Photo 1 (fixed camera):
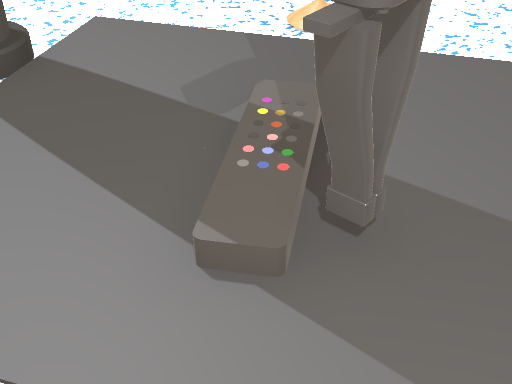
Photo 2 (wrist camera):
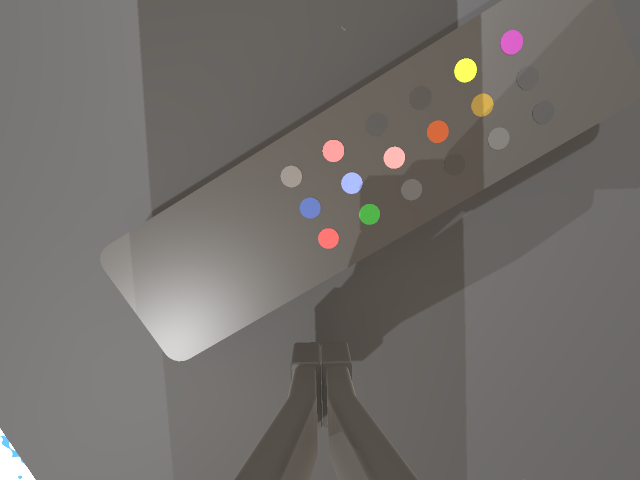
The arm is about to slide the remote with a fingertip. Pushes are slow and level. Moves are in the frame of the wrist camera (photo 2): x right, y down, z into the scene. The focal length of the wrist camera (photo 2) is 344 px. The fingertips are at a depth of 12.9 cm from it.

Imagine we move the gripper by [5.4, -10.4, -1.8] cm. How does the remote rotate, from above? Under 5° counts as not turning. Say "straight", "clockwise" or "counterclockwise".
counterclockwise

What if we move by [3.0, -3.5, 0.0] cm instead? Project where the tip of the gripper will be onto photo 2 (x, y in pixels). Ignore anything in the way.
[400, 280]
